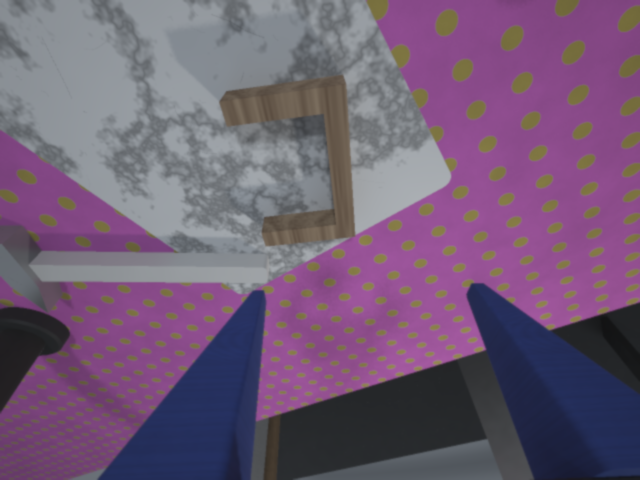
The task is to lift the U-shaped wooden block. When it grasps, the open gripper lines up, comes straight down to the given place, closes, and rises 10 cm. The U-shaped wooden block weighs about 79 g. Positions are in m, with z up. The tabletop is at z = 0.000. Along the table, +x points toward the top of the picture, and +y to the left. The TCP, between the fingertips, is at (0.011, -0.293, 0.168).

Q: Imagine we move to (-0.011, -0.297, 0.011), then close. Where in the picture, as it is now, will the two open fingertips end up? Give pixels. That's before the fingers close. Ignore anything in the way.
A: (292, 168) and (395, 165)

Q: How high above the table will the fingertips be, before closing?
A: 0.011 m

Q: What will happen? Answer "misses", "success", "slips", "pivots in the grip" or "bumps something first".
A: success
